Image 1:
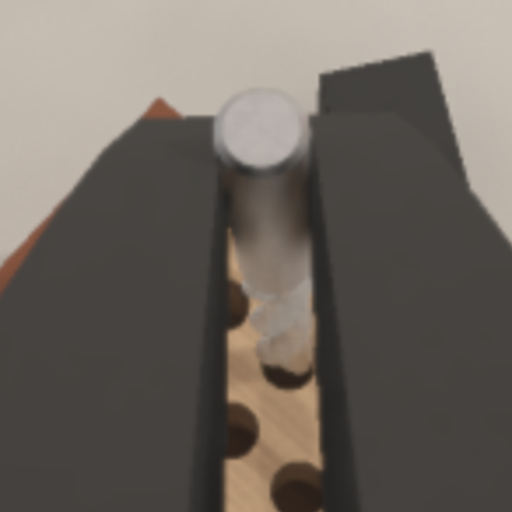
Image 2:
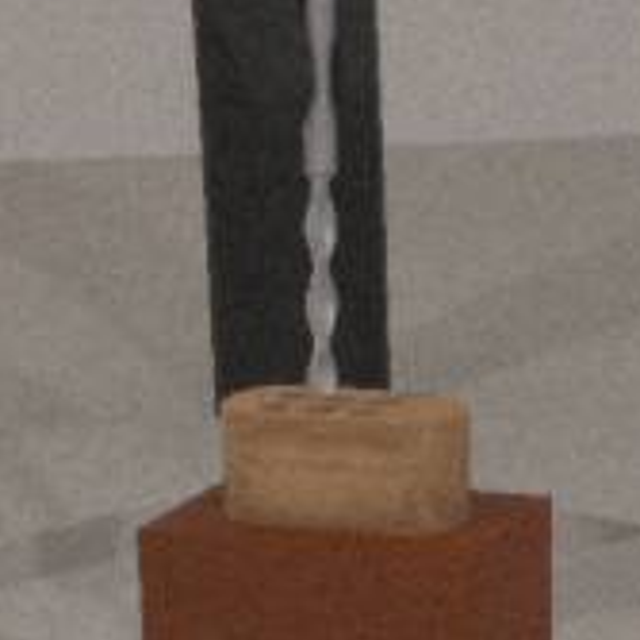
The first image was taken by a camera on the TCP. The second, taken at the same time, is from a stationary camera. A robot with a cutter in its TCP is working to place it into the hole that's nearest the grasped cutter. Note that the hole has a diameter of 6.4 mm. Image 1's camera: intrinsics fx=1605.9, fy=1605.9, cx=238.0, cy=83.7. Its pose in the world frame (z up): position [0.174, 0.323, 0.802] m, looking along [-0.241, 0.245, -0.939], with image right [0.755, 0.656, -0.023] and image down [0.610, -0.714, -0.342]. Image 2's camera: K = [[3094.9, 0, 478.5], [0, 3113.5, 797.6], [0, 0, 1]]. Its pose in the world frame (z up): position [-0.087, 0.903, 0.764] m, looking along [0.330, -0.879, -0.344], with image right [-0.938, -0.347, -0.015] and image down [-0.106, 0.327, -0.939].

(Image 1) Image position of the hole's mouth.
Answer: (288, 362)
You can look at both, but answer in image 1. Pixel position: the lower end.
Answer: (284, 353)
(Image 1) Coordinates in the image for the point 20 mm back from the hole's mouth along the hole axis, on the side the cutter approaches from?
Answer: (290, 325)
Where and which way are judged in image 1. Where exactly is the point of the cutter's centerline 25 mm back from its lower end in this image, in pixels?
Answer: (279, 304)
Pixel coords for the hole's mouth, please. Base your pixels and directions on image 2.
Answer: (320, 409)
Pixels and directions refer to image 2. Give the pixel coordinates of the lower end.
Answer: (322, 391)
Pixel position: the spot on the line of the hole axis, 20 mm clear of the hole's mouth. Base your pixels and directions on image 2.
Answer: (316, 309)
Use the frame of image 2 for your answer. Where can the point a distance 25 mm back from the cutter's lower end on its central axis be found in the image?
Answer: (320, 264)
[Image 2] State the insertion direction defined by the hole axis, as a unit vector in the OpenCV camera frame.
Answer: [0.01, 0.94, 0.34]
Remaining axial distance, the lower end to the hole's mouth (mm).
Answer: 3.8 mm
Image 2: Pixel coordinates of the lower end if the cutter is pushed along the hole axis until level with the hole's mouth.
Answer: (322, 409)
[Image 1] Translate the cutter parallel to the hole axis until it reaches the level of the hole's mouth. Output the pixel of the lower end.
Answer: (284, 360)
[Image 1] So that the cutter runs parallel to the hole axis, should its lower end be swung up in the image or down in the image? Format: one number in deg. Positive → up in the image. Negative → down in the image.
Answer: 0
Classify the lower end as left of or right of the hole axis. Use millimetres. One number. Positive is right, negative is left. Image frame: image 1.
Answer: -0.5
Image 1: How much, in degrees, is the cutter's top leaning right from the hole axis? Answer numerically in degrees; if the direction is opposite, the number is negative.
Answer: -1
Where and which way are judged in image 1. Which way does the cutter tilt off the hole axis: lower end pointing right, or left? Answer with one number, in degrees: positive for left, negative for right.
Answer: -1
